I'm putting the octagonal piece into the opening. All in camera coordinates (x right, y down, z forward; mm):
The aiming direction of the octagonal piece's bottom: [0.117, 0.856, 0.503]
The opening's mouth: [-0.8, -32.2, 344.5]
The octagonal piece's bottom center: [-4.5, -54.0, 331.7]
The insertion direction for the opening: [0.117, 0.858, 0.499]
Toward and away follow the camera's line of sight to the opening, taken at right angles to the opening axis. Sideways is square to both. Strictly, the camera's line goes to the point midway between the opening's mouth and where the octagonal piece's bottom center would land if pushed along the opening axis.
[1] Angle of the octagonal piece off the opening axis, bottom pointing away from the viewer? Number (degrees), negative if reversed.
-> 0

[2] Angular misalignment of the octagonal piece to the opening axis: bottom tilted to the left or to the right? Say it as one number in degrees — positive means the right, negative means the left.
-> 0

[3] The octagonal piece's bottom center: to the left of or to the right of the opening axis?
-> left
